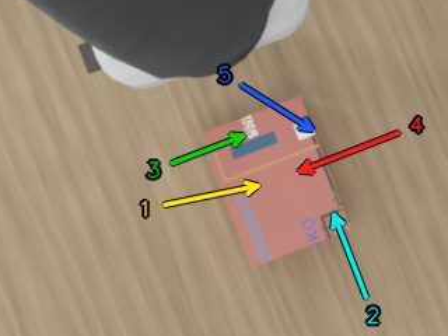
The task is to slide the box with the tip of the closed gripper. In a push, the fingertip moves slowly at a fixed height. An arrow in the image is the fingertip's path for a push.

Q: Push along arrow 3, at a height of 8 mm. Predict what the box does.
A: It slides, and turns clockwise by about 25° (seen from above).
